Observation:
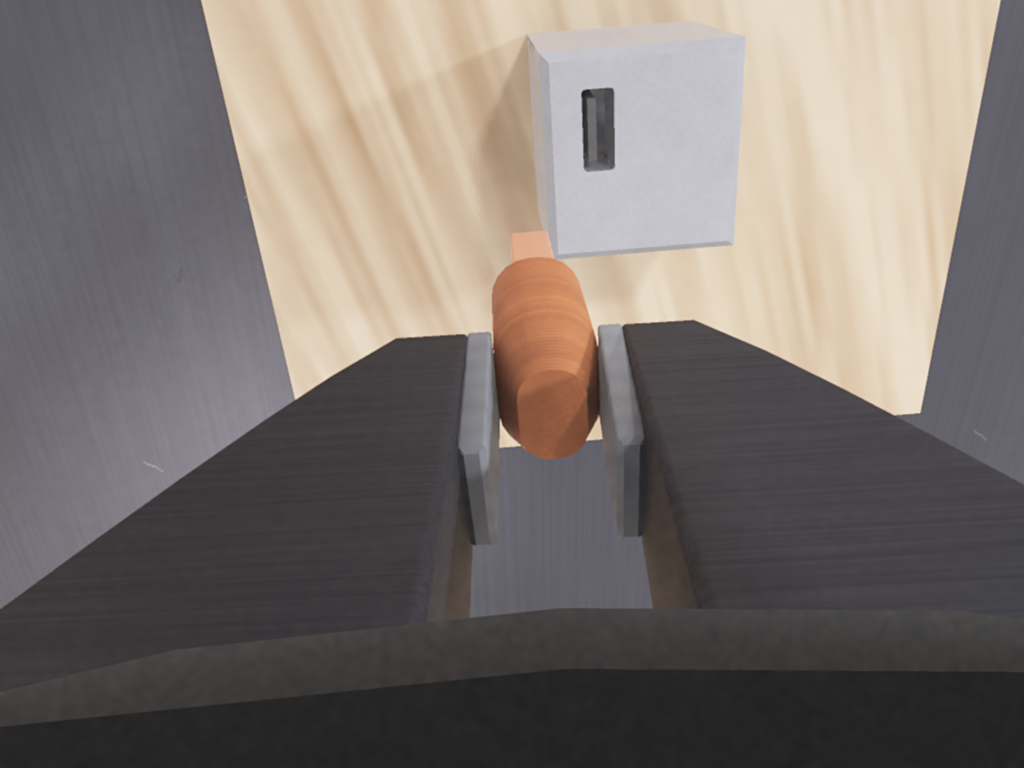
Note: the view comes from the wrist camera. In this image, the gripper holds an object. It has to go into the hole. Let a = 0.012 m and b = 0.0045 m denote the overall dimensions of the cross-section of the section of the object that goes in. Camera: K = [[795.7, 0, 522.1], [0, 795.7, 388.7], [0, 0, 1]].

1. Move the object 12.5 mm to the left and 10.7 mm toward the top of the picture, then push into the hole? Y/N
No. That move goes the wrong way. Move the object 12.5 mm to the right and 10.7 mm toward the top of the picture. Then guide it straight in.
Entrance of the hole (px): (598, 130)
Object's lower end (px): (531, 279)
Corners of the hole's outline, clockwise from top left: (580, 89), (614, 87), (615, 169), (583, 172)
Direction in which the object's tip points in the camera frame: [-0.04, -0.47, 0.88]
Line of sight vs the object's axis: 21°
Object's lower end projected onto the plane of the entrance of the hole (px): (519, 199)
